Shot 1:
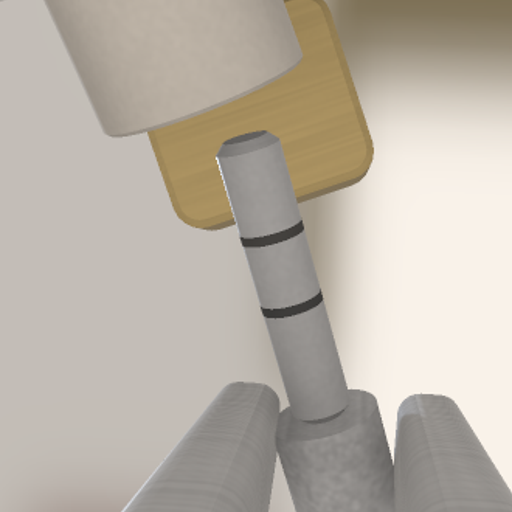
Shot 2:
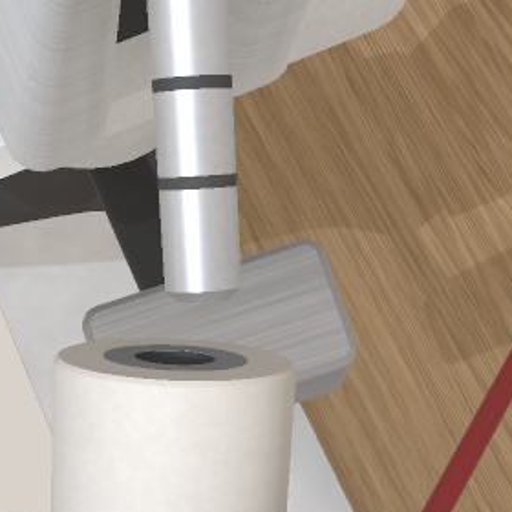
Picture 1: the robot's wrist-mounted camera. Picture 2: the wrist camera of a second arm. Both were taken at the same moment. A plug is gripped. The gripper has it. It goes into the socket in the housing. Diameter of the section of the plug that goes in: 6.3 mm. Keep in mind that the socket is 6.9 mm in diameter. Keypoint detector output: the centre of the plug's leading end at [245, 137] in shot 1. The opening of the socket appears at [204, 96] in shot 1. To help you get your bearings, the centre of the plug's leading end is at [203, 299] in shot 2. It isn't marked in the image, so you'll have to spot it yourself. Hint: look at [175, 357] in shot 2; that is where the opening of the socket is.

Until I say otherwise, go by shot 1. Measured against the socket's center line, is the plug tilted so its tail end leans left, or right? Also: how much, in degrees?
6° left
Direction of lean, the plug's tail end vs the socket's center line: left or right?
left
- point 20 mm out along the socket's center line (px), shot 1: [280, 283]
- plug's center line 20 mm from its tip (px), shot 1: [299, 328]
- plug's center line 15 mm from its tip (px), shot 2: [193, 110]
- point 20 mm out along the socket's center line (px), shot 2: [185, 106]
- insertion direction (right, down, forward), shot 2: [-0.04, 0.95, 0.30]
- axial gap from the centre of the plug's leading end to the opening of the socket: 4.8 mm
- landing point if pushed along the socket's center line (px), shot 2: [201, 356]
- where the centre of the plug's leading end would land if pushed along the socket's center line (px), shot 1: [226, 89]
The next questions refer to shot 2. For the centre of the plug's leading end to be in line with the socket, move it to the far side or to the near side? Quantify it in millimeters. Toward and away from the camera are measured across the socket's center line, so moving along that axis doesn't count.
1.2 mm to the near side
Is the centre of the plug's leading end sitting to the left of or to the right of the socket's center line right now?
right
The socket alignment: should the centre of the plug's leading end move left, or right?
left
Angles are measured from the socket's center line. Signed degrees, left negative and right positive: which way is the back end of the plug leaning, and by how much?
-6°
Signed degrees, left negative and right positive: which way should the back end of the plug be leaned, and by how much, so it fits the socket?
+6°
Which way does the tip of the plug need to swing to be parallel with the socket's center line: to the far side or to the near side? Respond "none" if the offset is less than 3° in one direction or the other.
none
